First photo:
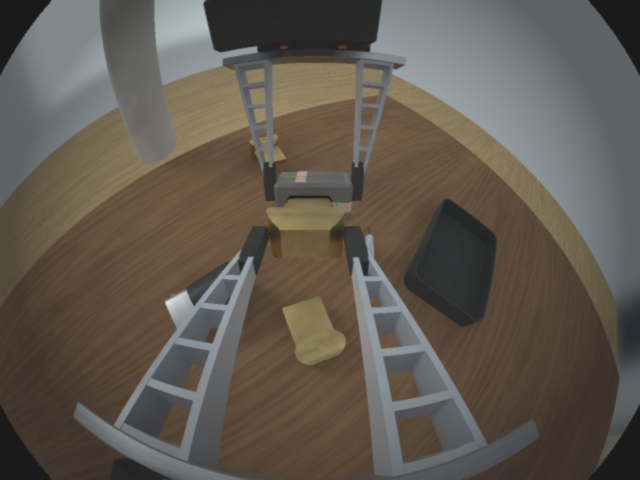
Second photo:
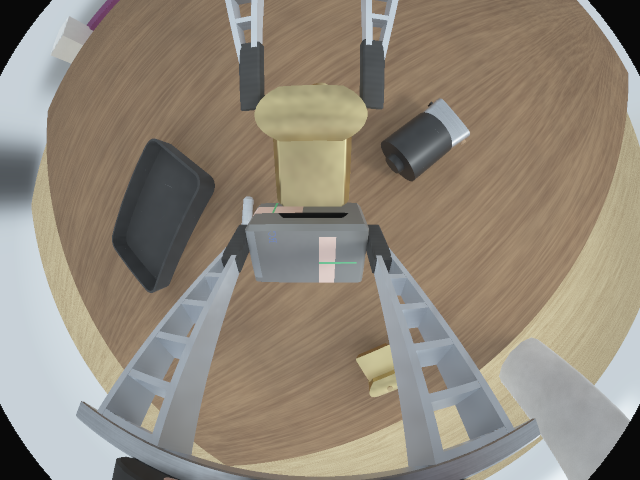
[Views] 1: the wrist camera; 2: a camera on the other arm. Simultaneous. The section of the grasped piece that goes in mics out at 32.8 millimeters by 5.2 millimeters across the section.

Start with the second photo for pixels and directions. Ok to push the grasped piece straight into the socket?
Yes. It's lined up and straight, so guide it straight in.

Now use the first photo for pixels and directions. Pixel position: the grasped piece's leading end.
(309, 202)

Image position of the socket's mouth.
(309, 198)

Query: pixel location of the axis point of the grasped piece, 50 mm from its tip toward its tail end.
(305, 243)

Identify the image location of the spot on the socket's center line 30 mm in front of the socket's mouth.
(307, 218)

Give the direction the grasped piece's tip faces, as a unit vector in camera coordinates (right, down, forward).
[-0.01, -0.54, 0.84]

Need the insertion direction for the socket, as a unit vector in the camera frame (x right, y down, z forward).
[-0.01, -0.54, 0.84]

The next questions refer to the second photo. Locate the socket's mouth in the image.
(313, 215)

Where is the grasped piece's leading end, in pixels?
(312, 204)

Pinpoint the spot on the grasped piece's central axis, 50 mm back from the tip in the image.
(311, 88)

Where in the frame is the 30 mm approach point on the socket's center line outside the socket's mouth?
(312, 149)

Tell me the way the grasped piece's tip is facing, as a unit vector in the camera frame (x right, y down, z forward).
[0.00, 0.85, 0.53]

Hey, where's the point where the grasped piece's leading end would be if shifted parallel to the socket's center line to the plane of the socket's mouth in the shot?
(313, 215)

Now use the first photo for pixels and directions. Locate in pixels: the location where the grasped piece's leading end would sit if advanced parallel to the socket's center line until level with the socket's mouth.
(309, 198)
